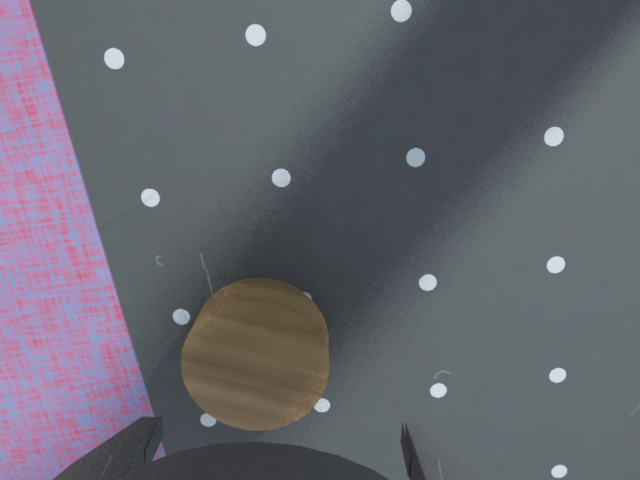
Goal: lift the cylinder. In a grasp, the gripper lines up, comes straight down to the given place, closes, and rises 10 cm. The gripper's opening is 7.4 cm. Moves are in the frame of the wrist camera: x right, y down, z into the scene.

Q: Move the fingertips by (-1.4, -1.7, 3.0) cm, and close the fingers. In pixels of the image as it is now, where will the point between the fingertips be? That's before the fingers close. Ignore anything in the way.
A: (249, 353)

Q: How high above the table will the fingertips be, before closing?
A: 1.0 cm

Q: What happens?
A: It's held firmly, and lifts cleanly.
